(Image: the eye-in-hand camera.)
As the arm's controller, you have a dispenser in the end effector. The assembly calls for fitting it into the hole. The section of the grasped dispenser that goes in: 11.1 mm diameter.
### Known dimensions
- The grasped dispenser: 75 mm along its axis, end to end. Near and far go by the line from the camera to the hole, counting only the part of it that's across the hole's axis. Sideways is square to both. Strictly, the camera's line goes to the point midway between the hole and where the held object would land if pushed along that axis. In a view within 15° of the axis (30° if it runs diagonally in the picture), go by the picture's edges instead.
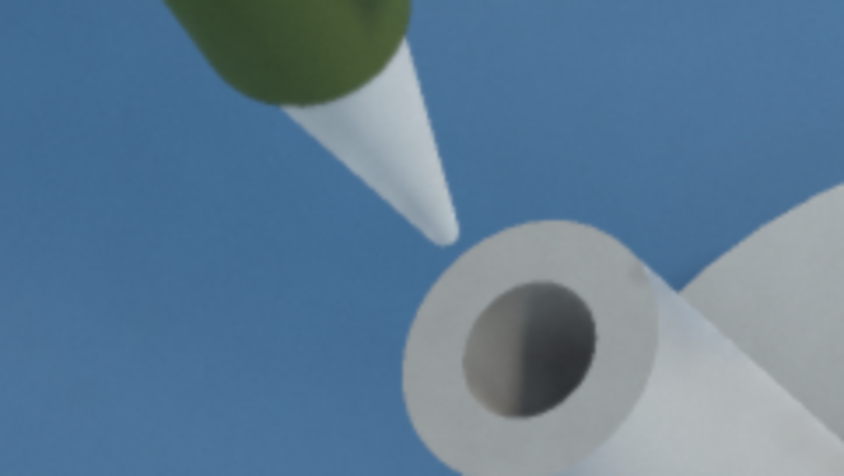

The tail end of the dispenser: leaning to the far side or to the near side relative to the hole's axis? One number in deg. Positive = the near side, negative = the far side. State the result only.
13
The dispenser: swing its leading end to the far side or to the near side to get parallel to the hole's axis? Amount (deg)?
Near side, 13°
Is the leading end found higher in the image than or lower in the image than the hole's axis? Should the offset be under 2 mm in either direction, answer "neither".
Higher
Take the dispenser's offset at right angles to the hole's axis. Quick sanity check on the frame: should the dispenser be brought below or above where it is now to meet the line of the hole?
Below
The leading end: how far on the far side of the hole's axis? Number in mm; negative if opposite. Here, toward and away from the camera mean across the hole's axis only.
-2.6
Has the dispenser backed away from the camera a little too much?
No
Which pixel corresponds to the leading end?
[444, 232]
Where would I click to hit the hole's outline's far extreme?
[481, 312]
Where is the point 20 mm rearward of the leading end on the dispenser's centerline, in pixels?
[373, 120]
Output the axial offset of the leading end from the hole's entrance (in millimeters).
21.7 mm
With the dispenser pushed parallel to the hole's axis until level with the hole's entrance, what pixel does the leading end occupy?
[573, 335]
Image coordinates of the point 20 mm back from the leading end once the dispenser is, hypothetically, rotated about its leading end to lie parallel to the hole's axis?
[300, 117]
